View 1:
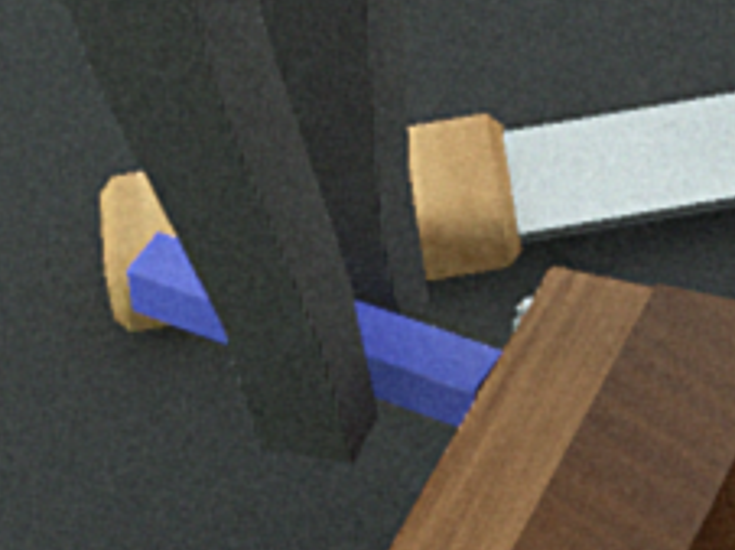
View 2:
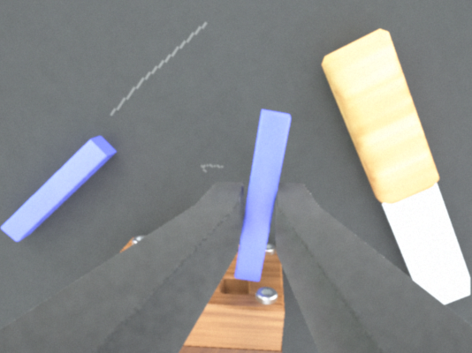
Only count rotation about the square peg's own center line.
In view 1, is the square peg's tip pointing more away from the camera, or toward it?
toward

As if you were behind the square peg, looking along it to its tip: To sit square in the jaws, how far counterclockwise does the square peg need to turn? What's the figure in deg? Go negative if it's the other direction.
0

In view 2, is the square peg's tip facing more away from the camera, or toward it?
away
